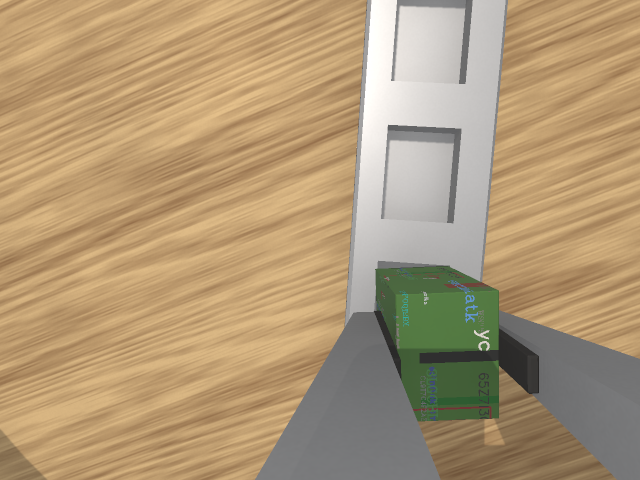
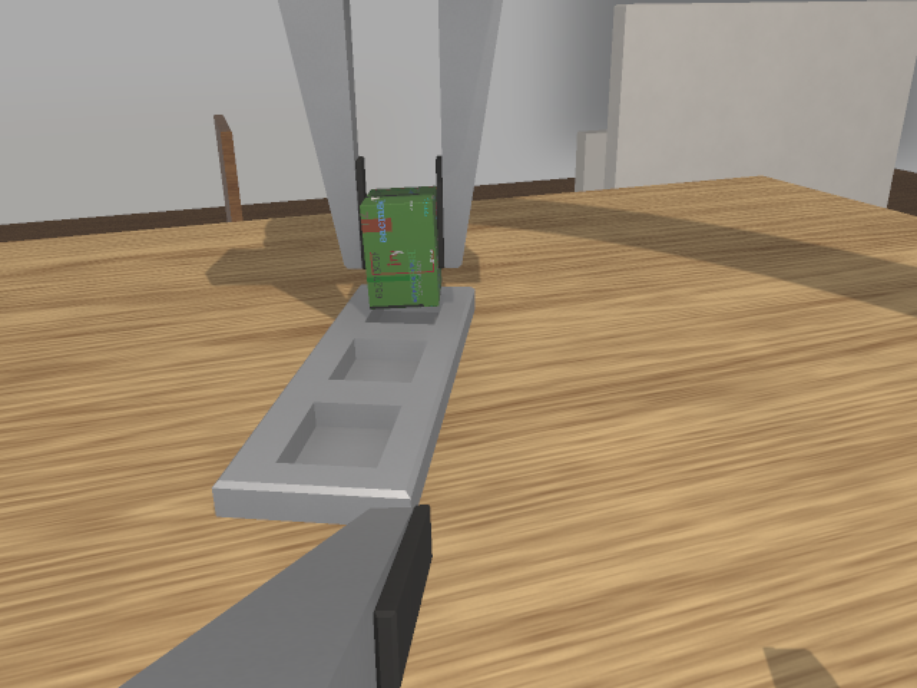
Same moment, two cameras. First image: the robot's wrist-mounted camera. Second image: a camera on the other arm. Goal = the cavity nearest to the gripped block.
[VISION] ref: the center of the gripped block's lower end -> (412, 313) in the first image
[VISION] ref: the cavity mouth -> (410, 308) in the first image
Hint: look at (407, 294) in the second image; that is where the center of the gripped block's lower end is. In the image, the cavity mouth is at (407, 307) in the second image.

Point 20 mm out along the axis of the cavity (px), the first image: (422, 324)
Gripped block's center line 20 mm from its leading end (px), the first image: (427, 332)
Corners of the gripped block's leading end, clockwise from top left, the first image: (375, 268), (447, 265), (448, 356), (378, 359)
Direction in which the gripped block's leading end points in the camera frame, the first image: [0.01, -0.09, 1.00]
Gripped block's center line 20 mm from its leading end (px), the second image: (403, 243)
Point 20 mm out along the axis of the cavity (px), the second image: (405, 257)
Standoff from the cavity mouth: 5.3 mm
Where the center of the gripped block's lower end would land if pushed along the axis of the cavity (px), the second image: (408, 307)
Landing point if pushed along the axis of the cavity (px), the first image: (409, 309)
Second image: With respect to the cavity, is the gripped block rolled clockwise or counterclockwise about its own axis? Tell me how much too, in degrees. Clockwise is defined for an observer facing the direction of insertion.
Counterclockwise, 6 deg
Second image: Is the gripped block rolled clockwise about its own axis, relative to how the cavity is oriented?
No
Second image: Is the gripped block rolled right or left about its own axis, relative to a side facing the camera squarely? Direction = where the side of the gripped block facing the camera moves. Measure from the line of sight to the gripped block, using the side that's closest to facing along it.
Left
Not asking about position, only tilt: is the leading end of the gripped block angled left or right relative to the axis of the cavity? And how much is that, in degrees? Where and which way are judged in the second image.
Right, 2 deg
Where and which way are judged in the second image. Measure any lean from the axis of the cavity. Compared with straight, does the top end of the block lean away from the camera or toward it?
away
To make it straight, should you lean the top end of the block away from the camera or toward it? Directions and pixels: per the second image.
toward
